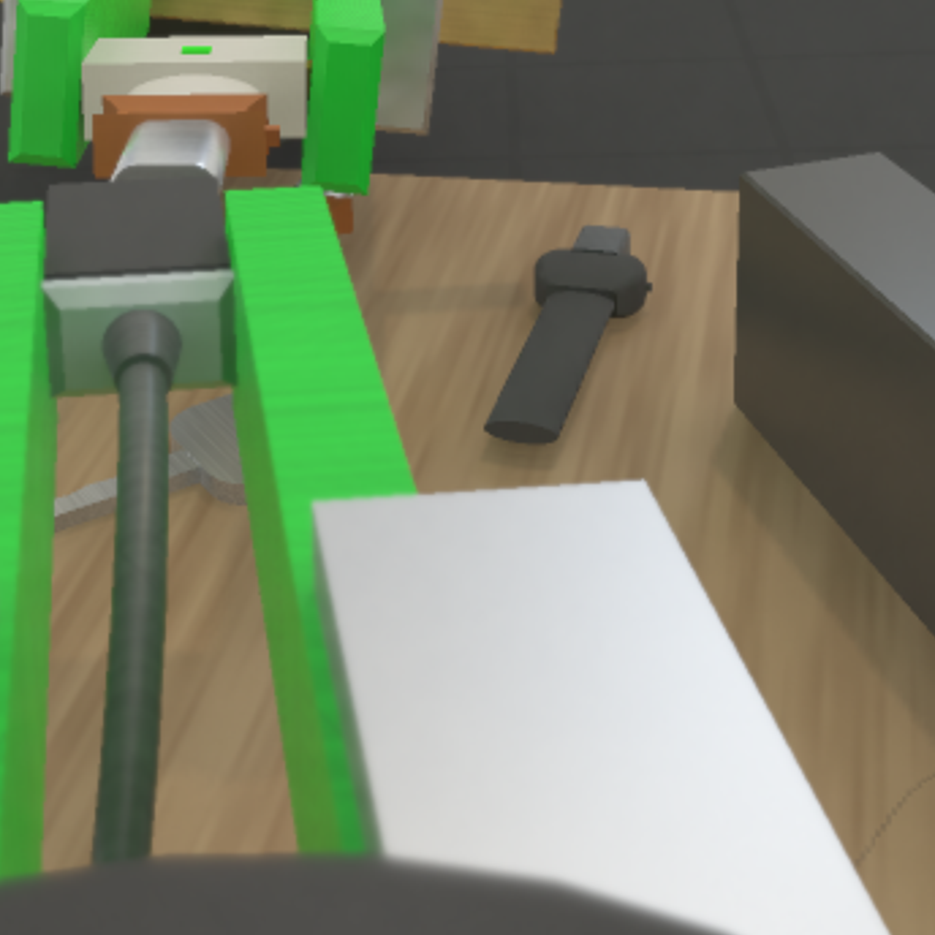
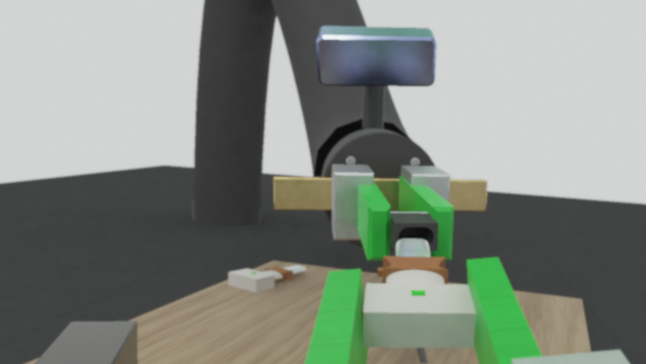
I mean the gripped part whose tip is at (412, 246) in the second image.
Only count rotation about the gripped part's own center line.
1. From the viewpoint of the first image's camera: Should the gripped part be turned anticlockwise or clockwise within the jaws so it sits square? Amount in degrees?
clockwise, 6 deg
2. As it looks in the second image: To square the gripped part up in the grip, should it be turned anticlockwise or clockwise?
anticlockwise
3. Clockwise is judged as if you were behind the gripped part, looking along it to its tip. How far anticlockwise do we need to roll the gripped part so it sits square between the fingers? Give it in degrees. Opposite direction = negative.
6
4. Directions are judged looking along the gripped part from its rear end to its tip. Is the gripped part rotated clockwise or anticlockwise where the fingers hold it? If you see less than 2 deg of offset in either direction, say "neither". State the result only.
clockwise
